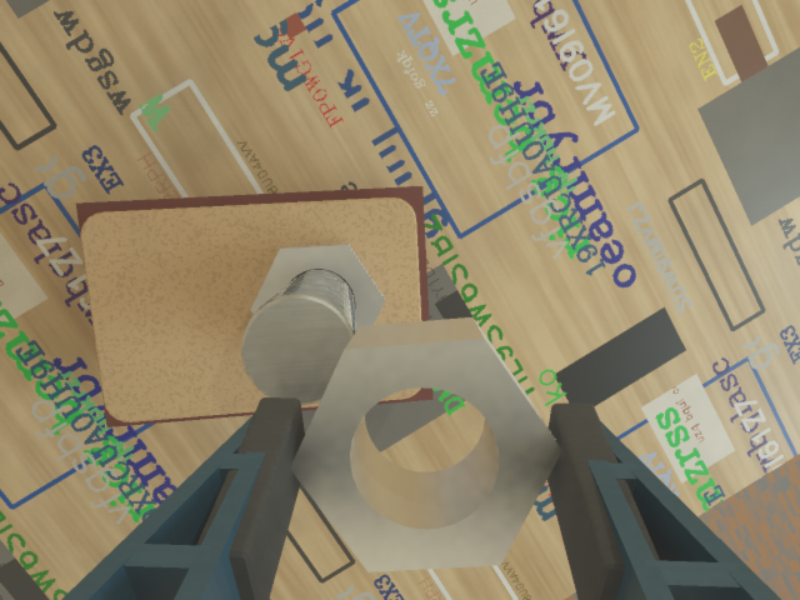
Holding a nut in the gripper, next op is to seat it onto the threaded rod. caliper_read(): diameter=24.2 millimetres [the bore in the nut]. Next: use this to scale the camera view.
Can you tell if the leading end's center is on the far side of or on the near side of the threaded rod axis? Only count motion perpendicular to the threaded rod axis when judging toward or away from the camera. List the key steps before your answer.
Leading end at (424, 415), threaded rod at (298, 351)
Gap along the axis ≈ 4.6 mm
Pushed straight on, it lands at (421, 407)
Its miss has a component of 66.0 px to the far side
Scale that way ≈ 4.7 px/mm
Offset = 66.0 / 4.7 = 14.0 mm
So: far side
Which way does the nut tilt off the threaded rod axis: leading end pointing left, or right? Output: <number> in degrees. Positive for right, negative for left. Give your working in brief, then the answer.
Leading end at (424, 415)
20 mm back along its center line: (424, 458)
If it were straight, that would be at (441, 458)
The difference has a component of 17.5 px left
At about 6.09 px/mm, that's 17.5 / 6.09 = 2.9 mm
Its tail end leans asin(2.9 / 20) = 8° that way, so its leading end points right
So: 8
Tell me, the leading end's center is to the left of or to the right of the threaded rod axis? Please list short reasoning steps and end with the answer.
Leading end at (424, 415), threaded rod at (298, 351)
Gap along the axis ≈ 4.6 mm
Pushed straight on, it lands at (421, 407)
Its miss has a component of 118.2 px right
Scale that way ≈ 4.87 px/mm
Offset = 118.2 / 4.87 = 24.3 mm
So: right
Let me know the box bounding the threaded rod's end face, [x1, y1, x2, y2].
[243, 298, 352, 403]
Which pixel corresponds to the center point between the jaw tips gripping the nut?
(424, 431)
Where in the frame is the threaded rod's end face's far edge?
(303, 403)
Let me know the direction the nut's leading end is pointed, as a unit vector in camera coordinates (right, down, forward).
[0.05, -0.13, 0.99]
